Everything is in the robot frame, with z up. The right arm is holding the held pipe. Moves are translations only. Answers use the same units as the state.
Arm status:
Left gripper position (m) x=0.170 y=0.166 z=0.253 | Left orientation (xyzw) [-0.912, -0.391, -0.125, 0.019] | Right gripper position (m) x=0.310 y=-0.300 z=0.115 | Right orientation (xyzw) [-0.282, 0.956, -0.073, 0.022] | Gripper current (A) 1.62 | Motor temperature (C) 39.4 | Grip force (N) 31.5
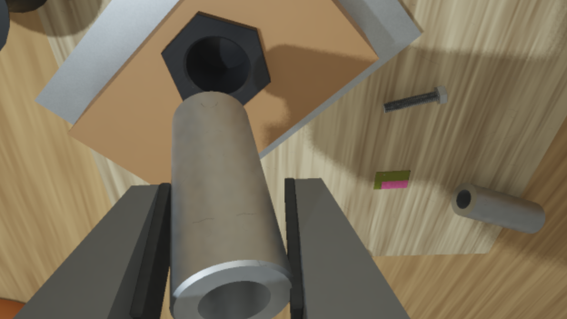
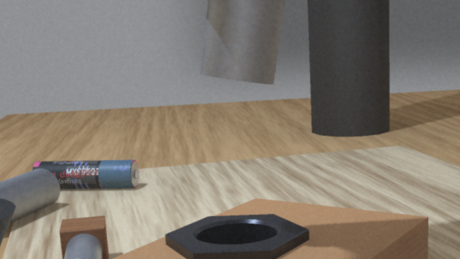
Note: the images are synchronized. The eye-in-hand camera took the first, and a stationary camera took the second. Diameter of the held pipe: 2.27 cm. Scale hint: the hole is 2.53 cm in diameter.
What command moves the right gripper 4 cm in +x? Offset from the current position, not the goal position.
x=0.040 y=0.000 z=0.000
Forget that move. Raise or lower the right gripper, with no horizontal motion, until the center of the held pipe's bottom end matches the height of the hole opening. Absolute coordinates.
x=0.310 y=-0.300 z=0.068
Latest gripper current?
1.62 A
